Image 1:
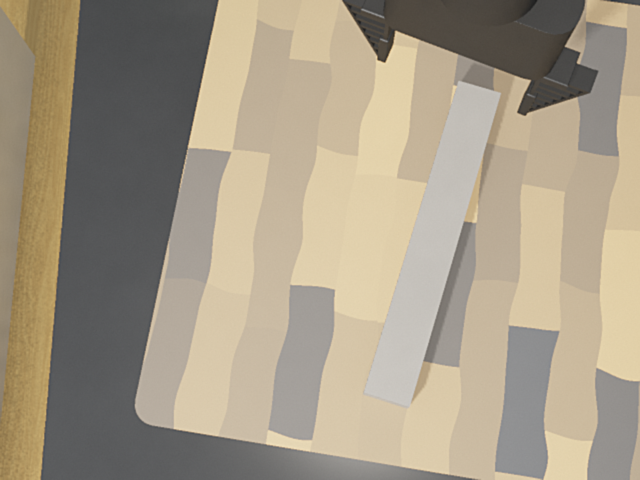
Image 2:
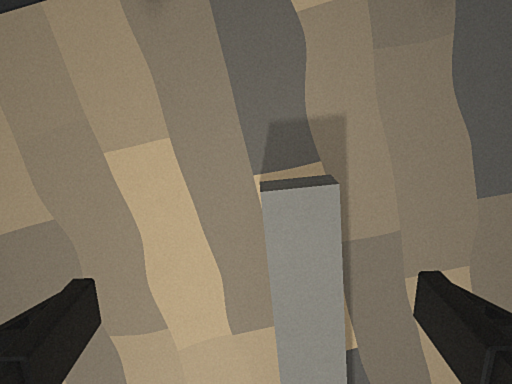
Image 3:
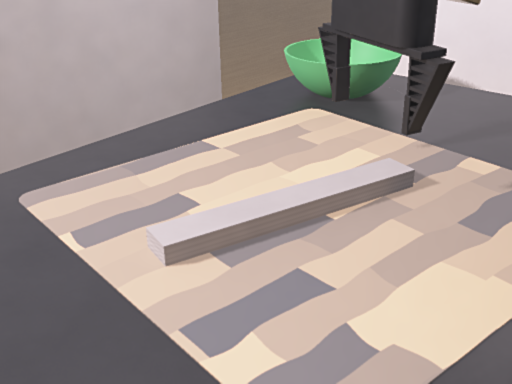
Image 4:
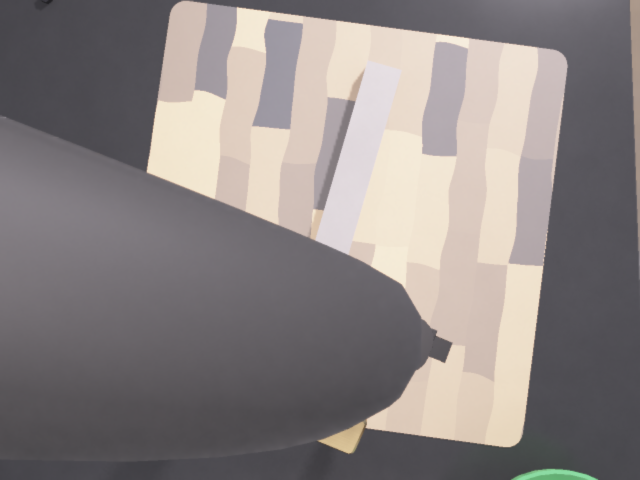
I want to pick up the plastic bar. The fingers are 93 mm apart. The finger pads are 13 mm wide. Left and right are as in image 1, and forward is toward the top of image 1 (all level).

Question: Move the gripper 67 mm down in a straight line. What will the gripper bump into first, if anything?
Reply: The table
